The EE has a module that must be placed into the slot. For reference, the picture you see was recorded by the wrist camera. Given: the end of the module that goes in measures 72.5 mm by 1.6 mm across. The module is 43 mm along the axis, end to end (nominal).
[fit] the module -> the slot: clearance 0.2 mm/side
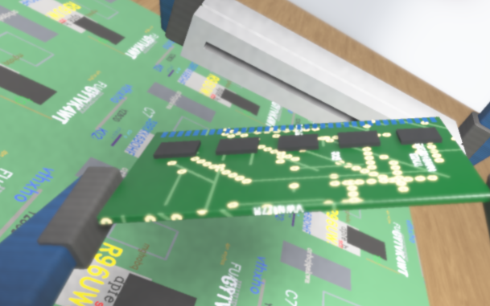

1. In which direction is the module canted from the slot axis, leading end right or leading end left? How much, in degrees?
Left, 3.7°
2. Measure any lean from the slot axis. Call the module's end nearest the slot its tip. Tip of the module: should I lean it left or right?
Right.
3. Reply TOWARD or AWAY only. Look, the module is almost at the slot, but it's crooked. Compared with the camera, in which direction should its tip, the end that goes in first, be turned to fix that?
TOWARD
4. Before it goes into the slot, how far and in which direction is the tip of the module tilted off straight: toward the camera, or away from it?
9.4° away from the camera
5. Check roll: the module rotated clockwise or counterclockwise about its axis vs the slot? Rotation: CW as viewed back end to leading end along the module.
Counterclockwise
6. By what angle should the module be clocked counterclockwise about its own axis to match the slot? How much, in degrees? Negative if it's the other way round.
-30.6
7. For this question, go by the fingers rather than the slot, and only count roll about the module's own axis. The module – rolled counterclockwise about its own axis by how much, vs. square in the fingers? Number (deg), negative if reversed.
0.8
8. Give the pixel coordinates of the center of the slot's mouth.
(332, 110)
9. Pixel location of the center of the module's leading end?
(298, 127)
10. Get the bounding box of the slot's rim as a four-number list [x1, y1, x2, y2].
[207, 43, 440, 167]
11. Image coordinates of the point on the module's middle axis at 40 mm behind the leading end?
(296, 202)
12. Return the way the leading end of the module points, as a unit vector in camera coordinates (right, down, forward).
[-0.04, -0.54, 0.84]
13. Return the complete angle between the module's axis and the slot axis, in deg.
10.1°
